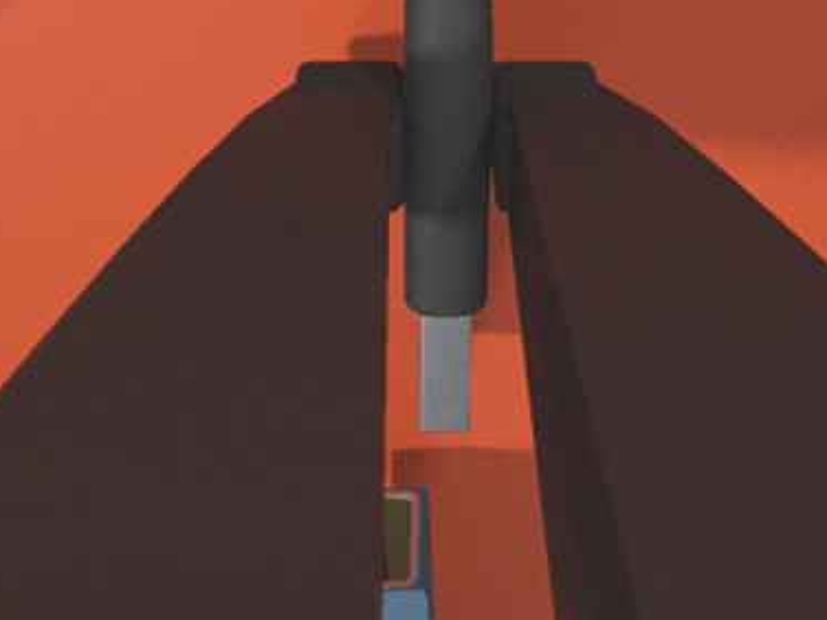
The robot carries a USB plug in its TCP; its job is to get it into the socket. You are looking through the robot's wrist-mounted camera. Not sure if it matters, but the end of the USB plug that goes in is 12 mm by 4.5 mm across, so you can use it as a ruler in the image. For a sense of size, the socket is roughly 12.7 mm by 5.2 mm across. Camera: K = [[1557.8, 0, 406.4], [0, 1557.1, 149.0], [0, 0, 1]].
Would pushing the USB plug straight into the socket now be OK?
No. Tilt the USB plug's rear end 3 degrees left and 3 degrees to the near side, pivoting on its tip. Move the USB plug 0.64 cm left and 0.23 cm to the near side. Then push it straight in.
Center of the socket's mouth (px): (383, 537)
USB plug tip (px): (443, 398)
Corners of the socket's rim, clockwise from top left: (359, 496), (412, 494), (409, 581), (352, 583)
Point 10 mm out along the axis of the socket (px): (377, 450)
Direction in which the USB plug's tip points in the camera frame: [0.00, 0.93, 0.37]

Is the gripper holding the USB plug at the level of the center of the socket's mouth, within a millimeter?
No
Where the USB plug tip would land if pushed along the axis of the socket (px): (449, 517)
